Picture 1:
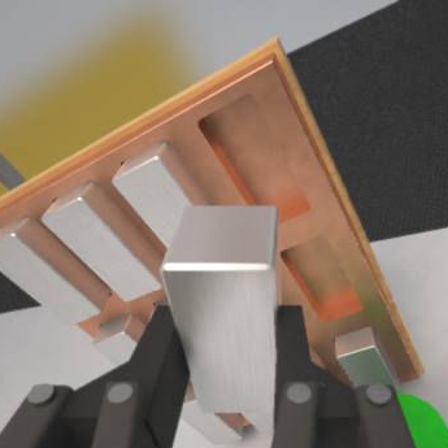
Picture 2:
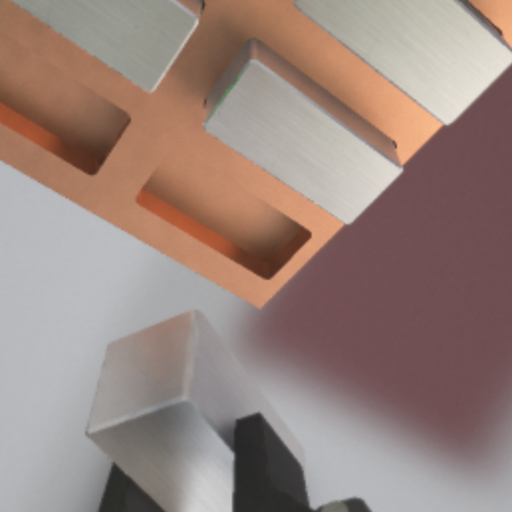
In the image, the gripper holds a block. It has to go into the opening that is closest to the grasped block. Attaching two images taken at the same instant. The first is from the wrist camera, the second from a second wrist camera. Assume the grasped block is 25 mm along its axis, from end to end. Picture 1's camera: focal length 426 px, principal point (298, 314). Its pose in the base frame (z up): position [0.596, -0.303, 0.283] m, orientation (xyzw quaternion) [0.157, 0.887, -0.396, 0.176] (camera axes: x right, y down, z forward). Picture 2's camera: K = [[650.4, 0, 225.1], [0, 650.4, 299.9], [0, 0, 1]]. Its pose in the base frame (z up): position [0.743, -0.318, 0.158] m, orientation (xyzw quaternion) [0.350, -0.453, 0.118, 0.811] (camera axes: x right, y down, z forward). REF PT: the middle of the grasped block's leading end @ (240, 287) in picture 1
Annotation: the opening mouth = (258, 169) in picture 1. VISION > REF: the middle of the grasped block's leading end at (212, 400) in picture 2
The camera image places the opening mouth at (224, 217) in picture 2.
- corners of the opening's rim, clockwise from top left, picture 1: (195, 121), (251, 91), (312, 209), (263, 230)
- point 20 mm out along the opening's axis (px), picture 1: (254, 192)
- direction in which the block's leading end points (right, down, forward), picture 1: [0.00, -0.69, 0.72]
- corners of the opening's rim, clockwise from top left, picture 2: (174, 142), (315, 233), (268, 281), (132, 201)
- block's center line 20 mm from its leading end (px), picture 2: (207, 472)
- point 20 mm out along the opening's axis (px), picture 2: (222, 253)
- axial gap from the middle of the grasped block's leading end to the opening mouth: 77.7 mm
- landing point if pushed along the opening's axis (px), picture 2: (225, 219)
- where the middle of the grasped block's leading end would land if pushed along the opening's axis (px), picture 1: (258, 167)
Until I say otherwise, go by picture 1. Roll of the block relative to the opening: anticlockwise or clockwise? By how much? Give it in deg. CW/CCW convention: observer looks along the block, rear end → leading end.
clockwise, 26°
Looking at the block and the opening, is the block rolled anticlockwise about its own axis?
no
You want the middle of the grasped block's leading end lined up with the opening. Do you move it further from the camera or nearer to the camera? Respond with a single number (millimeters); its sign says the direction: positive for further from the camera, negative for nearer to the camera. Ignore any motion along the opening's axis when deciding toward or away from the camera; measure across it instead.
+0.6
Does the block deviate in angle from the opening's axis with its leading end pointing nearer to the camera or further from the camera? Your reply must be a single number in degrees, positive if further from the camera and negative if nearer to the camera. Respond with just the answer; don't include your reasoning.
0
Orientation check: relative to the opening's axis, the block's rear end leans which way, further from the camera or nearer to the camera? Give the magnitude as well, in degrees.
0°
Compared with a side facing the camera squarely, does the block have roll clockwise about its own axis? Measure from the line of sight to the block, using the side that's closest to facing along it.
no
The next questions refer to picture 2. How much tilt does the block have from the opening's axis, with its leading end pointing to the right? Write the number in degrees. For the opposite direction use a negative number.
0
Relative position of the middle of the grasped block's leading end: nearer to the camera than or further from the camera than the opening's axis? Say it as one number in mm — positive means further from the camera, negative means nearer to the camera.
+0.6
